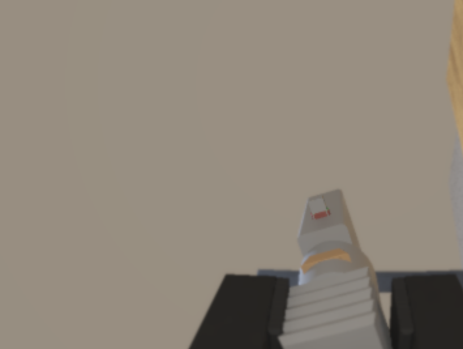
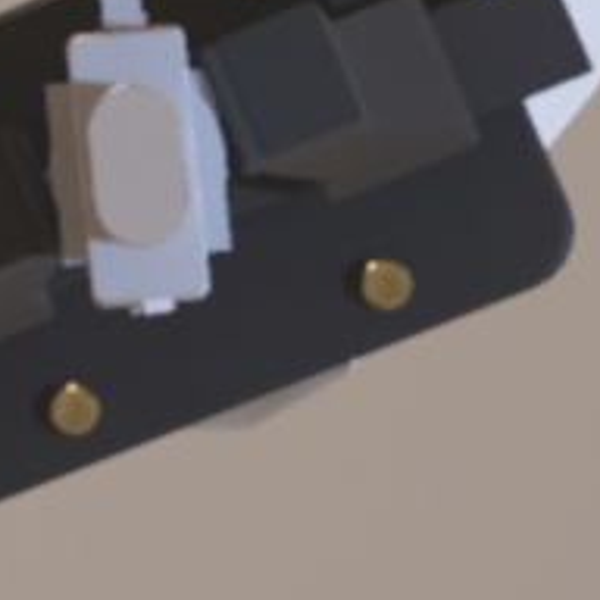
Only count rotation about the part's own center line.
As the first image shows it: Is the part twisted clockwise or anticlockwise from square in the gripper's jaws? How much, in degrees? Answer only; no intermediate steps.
17 degrees anticlockwise

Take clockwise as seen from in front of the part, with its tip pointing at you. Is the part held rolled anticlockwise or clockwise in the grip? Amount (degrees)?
17 degrees clockwise

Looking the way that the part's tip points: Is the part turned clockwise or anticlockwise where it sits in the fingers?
Anticlockwise

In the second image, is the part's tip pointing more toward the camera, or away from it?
Toward
